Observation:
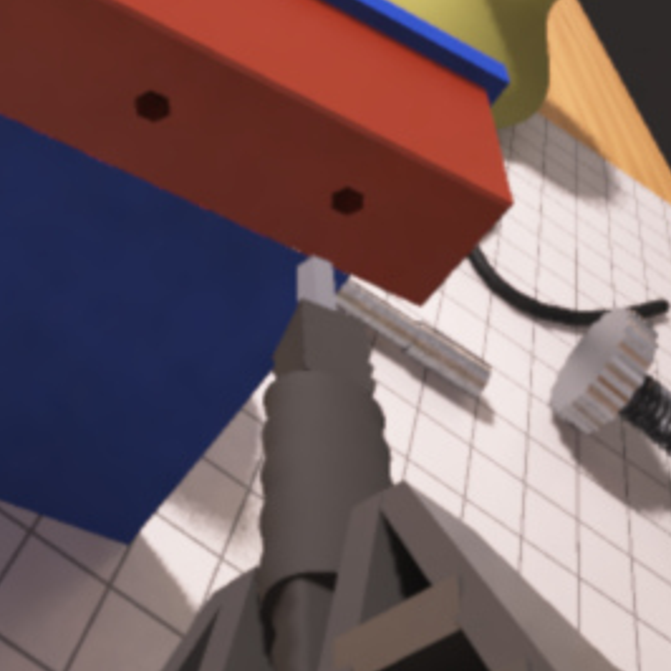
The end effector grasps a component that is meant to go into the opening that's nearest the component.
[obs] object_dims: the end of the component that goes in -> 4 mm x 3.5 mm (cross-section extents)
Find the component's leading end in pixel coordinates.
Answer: [315, 272]

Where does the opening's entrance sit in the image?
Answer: [347, 201]

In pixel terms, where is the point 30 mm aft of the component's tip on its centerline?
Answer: [329, 487]

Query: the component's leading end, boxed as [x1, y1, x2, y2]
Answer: [299, 256, 331, 287]

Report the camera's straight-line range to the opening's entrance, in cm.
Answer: 10.9 cm

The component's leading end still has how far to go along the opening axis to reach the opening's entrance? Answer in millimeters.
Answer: 13.7 mm

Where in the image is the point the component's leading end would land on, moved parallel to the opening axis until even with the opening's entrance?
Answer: [317, 186]

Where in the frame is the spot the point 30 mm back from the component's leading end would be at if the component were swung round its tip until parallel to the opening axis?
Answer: [306, 564]

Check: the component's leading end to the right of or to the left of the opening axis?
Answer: left

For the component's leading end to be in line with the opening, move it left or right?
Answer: right

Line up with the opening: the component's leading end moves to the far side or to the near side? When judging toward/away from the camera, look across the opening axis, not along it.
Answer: far side

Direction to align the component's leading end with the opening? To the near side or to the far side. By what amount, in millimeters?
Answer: far side, 2.1 mm

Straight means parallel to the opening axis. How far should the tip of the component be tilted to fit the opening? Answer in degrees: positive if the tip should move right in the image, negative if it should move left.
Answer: +3°

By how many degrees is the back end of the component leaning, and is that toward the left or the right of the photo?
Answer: 3°, toward the right.

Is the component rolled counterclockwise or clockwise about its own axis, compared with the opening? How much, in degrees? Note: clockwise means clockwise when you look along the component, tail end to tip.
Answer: counterclockwise, 6 deg

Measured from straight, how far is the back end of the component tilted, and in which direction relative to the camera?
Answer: 14°, toward the camera

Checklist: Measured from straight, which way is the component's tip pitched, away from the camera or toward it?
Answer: The tip is pitched 14° away from the camera.
